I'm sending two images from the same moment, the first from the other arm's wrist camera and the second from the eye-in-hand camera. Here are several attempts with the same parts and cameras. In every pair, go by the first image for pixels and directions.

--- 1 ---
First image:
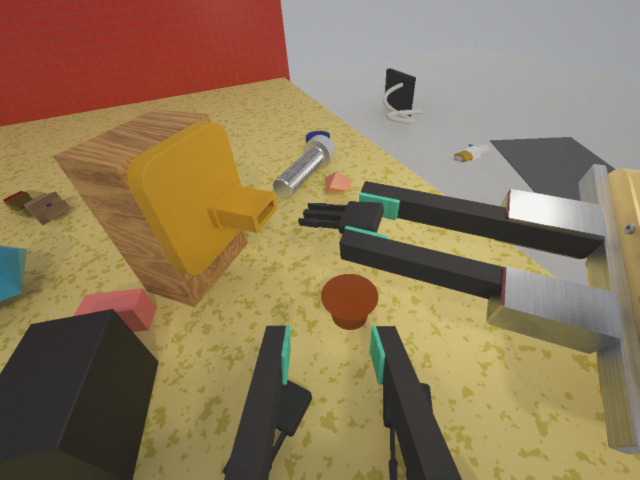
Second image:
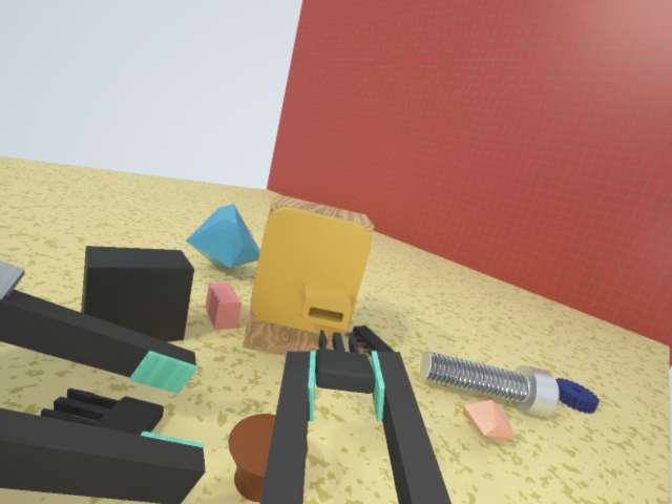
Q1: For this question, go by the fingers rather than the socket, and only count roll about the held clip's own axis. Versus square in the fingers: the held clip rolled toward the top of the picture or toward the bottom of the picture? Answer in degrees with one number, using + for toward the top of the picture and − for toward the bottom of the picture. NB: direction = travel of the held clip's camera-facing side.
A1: 9

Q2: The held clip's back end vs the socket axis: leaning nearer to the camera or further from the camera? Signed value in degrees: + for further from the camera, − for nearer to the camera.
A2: -4

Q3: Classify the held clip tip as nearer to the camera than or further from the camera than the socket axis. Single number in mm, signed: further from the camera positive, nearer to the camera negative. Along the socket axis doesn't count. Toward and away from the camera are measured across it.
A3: 3.3

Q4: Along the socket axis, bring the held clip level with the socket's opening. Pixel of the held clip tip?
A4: (269, 207)

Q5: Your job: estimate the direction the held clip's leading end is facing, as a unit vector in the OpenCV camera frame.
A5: [-0.92, -0.10, 0.38]

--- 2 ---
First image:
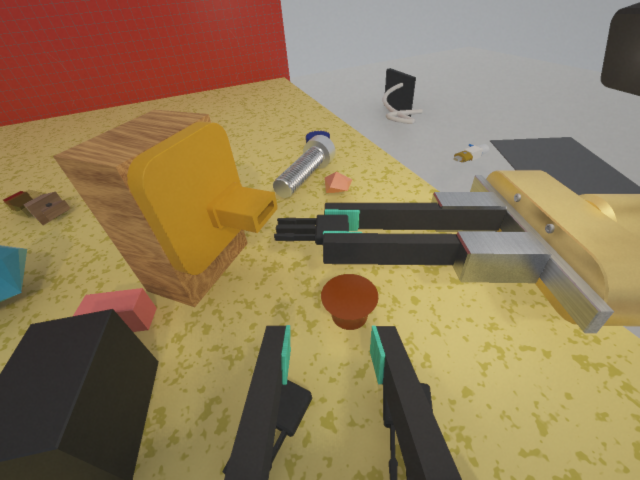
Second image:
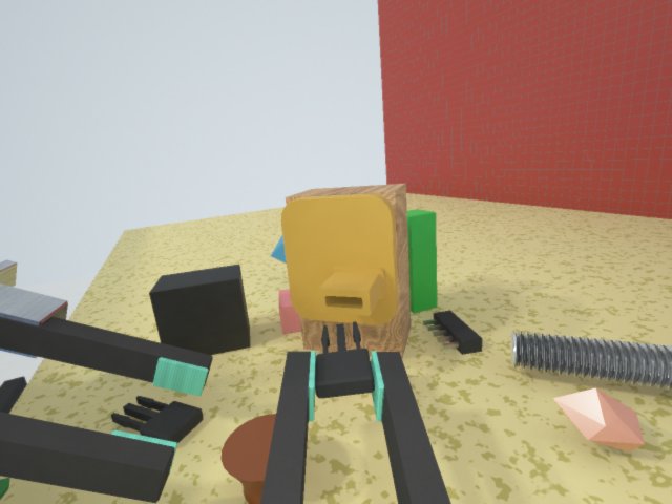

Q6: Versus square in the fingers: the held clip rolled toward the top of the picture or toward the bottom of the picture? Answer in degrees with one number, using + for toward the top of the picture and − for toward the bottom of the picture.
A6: -9

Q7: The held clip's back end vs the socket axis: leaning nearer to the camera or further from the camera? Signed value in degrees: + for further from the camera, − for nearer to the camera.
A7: 17

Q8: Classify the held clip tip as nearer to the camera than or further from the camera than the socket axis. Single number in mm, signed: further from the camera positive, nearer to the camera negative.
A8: 6.7

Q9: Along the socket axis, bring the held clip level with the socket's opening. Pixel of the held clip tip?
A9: (268, 227)

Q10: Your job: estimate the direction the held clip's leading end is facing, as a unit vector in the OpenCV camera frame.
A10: [-1.00, -0.01, 0.04]

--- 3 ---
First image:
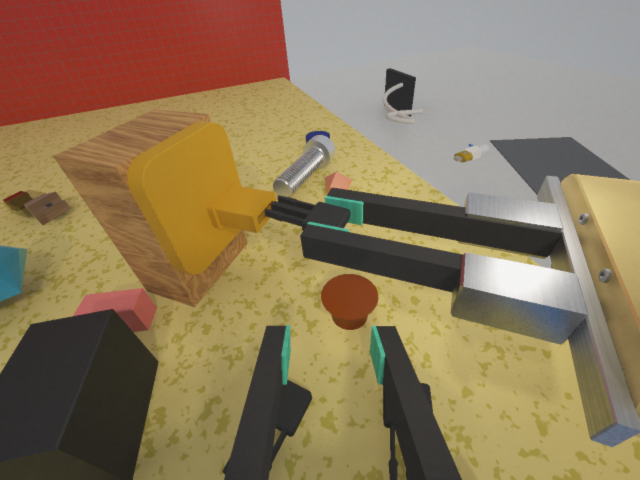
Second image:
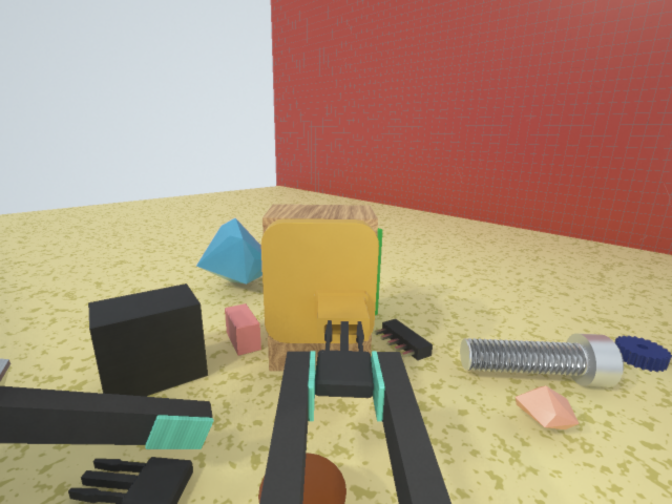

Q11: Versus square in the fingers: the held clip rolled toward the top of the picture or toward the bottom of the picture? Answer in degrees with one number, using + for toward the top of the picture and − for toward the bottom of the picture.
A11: 0

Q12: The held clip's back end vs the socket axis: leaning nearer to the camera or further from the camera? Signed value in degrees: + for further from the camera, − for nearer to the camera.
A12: 0

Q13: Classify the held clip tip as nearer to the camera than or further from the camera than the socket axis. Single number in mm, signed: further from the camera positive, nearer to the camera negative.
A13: -3.4

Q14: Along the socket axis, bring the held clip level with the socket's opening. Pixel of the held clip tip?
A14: (264, 203)

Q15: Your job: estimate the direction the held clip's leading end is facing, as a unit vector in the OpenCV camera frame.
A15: [-0.91, -0.27, 0.32]

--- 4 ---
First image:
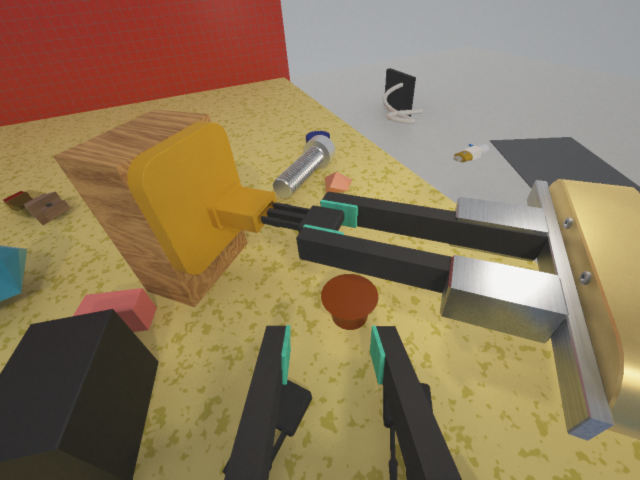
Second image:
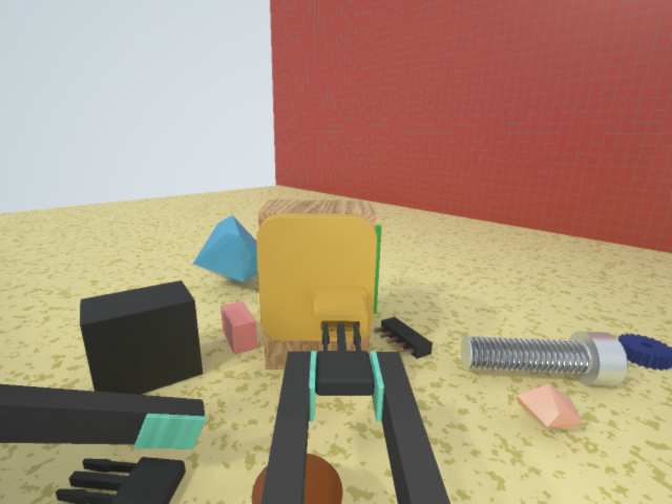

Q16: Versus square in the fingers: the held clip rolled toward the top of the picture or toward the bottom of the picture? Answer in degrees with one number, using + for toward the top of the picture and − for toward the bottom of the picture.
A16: 0

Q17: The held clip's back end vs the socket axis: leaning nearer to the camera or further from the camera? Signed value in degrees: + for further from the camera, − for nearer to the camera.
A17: 0

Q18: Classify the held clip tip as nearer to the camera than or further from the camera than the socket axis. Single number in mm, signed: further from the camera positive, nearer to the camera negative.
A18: 0.0

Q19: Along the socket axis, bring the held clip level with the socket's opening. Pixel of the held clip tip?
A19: (266, 212)

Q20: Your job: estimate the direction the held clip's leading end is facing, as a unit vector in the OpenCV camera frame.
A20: [-0.93, -0.20, 0.32]
